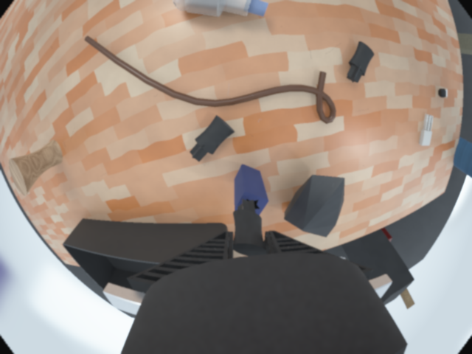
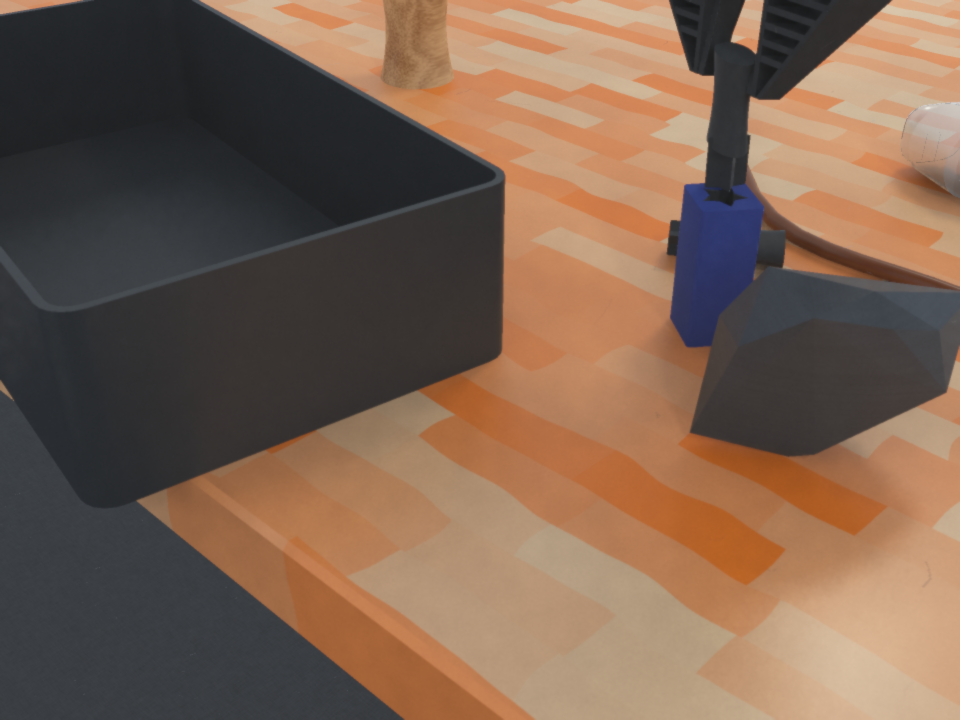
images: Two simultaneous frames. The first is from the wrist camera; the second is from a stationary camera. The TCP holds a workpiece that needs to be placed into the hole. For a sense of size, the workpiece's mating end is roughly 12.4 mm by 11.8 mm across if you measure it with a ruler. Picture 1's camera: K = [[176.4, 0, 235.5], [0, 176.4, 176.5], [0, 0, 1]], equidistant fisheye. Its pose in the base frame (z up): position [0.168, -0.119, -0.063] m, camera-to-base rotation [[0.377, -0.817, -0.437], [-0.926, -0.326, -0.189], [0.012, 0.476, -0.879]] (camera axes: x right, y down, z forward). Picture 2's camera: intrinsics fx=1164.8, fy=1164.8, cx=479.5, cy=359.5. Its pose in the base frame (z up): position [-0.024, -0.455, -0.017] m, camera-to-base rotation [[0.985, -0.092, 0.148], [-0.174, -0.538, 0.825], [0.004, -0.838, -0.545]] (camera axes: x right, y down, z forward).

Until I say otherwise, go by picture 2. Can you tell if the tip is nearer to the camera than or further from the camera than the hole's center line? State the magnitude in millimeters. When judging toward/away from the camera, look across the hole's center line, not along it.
4.3 mm further
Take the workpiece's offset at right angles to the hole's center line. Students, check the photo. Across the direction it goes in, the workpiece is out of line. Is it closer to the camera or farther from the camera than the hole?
Farther
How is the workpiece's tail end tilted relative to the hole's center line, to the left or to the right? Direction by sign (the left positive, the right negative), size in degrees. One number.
1
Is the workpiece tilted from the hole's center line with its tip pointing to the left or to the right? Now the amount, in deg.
1 deg right
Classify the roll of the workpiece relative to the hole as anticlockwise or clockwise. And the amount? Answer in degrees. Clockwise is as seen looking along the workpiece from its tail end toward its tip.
1 deg clockwise
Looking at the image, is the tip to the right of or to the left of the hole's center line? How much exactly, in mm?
0.7 mm left
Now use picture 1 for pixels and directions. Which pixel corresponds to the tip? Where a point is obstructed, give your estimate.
[246, 204]
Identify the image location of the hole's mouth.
[251, 205]
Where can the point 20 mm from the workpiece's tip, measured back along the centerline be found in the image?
[248, 225]
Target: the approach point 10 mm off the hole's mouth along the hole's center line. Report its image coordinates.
[252, 214]
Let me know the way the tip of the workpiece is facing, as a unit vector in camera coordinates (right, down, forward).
[0.00, -0.50, 0.87]
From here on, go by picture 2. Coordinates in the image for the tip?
[722, 183]
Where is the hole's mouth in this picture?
[723, 196]
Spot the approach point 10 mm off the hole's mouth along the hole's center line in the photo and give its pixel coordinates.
[727, 164]
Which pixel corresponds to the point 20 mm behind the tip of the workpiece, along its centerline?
[729, 118]
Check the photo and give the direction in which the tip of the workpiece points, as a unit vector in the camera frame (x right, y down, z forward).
[0.02, 0.84, 0.55]
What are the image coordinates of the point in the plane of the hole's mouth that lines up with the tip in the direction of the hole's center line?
[721, 189]
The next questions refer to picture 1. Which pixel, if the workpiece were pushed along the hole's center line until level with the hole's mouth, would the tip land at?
[246, 203]
